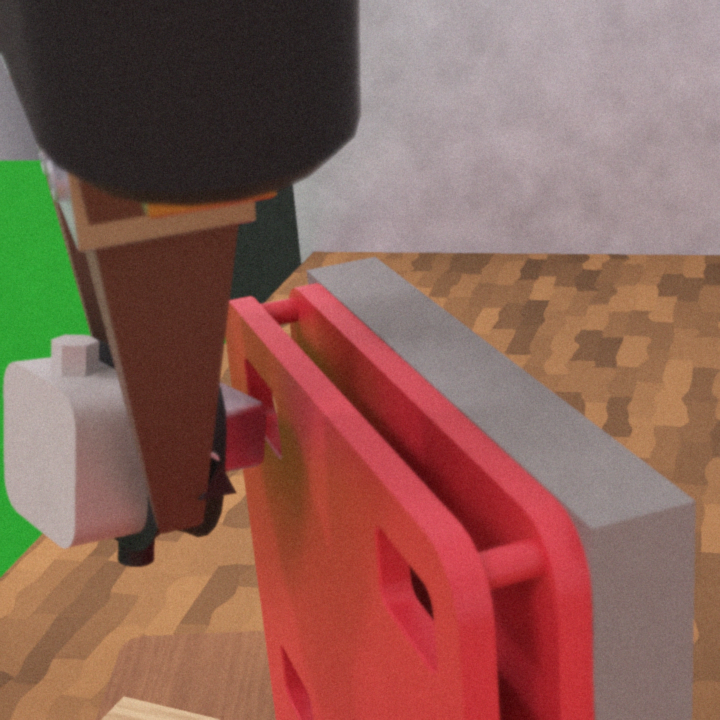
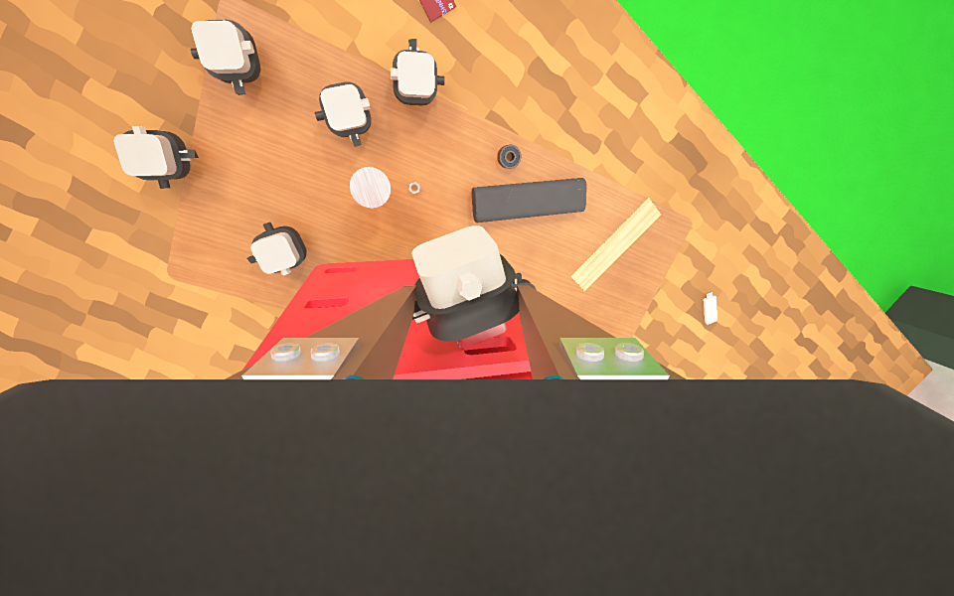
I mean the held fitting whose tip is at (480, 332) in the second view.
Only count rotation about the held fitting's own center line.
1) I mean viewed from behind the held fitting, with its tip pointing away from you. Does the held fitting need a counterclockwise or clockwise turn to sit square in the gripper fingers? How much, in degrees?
16° clockwise

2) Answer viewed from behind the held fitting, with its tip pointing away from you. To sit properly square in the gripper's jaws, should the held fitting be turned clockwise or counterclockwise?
Clockwise

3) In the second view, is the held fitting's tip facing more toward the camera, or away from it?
Away

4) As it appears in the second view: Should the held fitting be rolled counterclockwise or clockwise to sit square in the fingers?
Clockwise

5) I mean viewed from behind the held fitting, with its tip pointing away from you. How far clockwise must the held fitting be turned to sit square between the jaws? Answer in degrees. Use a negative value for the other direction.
+16

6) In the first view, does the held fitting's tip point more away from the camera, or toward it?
Away
